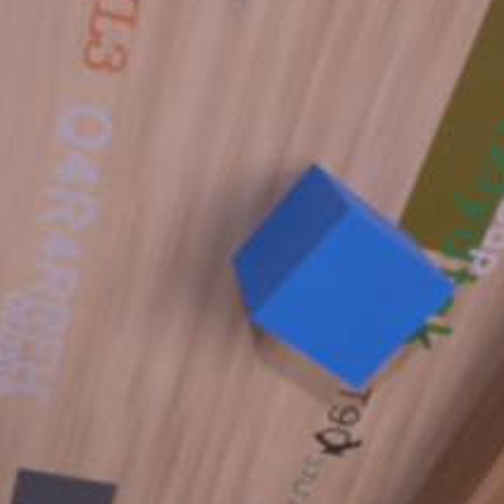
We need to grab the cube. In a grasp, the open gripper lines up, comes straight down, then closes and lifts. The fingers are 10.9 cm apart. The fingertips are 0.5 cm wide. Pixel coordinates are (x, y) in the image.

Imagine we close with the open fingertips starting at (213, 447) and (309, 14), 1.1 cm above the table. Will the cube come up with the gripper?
No
